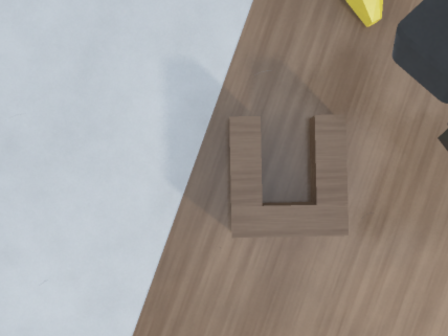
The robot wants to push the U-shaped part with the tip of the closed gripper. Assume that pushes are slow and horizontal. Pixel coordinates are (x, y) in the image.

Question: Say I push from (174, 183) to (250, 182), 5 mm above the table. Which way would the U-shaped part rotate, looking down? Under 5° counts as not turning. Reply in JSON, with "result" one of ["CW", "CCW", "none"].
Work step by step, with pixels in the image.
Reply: In the image, it goes mostly right.
The center of mass is at (287, 183).
The push's line passes through the center of mass.
Pushing right, through the center of mass, slides it with almost no turn.
Answer: {"result": "none"}
